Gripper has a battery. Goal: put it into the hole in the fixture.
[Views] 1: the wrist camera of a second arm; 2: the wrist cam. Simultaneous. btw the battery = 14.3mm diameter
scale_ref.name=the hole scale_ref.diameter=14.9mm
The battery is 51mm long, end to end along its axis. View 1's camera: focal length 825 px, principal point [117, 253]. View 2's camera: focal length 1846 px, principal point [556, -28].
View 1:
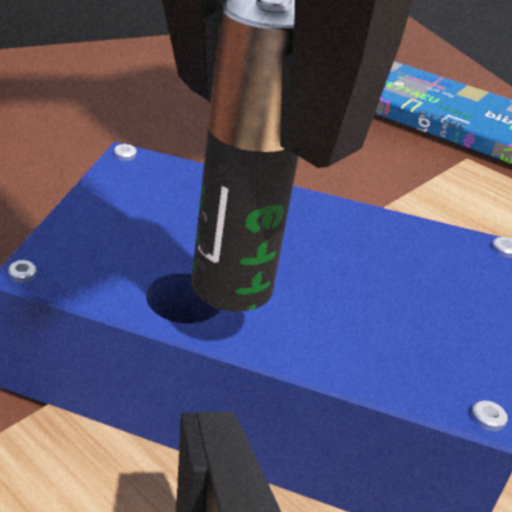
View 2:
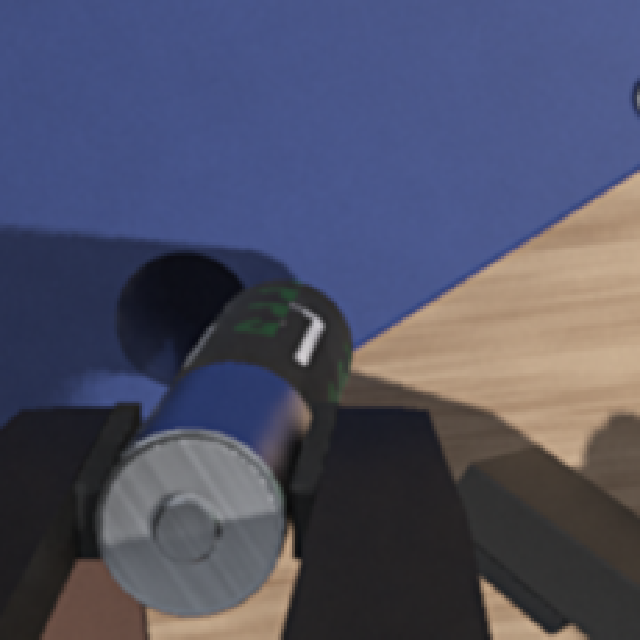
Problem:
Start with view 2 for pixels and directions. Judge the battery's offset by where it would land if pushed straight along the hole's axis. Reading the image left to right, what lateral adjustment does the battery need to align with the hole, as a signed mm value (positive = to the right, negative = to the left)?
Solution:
-12.1 mm
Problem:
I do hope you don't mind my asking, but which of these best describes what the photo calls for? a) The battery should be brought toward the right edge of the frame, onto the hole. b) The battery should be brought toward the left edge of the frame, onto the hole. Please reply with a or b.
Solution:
b
